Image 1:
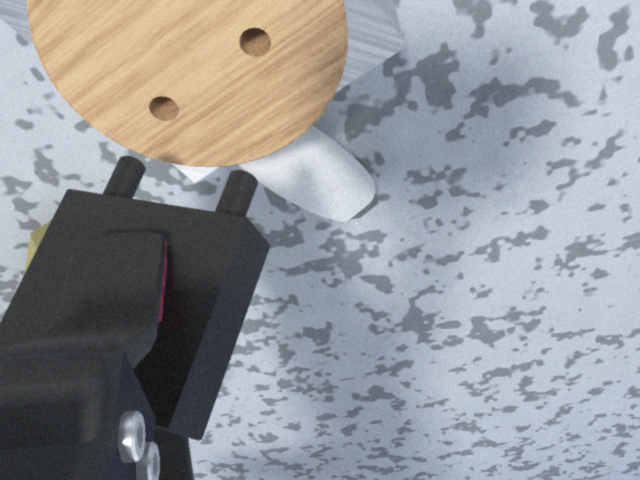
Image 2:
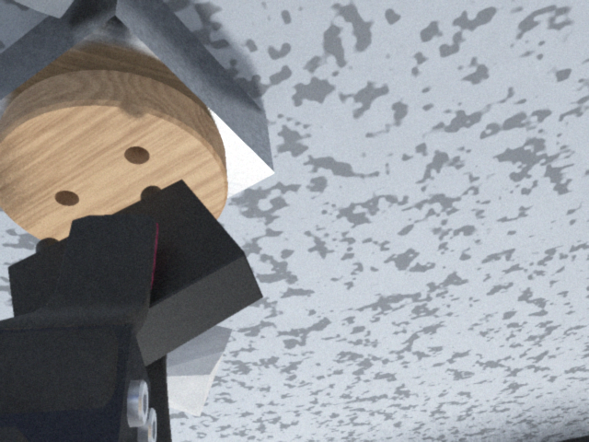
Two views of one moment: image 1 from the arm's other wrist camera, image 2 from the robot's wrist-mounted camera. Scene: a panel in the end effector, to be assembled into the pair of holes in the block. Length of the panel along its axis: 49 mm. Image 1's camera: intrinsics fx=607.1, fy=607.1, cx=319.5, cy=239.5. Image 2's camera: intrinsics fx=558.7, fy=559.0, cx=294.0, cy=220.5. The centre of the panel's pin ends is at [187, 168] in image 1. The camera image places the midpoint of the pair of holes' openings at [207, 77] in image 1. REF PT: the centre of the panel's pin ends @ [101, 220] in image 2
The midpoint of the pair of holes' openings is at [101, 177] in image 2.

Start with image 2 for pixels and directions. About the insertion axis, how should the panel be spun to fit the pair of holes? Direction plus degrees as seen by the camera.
CCW 21°

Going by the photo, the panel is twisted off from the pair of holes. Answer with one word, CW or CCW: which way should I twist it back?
CCW

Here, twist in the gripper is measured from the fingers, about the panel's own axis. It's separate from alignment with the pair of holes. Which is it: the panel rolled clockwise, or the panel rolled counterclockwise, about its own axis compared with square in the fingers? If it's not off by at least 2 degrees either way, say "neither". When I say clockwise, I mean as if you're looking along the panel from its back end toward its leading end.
counterclockwise

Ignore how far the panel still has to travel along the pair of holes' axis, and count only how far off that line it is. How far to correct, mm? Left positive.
1.3 mm

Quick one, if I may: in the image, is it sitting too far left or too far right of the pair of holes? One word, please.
right

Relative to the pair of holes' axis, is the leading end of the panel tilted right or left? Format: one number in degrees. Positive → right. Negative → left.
-13

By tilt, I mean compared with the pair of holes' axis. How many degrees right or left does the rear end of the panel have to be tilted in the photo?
13° left.

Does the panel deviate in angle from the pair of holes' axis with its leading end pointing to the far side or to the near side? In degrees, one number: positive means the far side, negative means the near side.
+27

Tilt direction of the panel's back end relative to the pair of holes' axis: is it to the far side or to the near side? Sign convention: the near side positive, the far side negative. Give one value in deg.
+27

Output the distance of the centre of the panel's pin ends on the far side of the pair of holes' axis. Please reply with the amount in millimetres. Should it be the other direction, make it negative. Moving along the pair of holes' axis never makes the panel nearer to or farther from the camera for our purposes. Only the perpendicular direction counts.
-8.1

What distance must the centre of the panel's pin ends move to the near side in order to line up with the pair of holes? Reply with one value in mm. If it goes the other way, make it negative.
-8.1
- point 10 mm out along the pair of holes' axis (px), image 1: [204, 102]
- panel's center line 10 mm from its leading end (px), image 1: [168, 211]
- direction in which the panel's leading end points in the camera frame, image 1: [0.29, -0.89, 0.35]
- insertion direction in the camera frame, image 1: [-0.05, -0.72, 0.69]
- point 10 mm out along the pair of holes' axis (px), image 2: [97, 204]
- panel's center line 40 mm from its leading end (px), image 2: [141, 308]
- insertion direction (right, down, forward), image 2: [-0.13, -0.77, 0.63]
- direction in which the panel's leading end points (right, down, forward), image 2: [-0.46, -0.41, 0.78]
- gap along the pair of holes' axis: 22.1 mm
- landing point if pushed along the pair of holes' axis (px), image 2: [108, 157]
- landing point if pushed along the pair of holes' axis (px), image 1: [196, 106]

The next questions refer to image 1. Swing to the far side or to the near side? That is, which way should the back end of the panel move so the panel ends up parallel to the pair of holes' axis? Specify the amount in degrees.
near side, 27 degrees
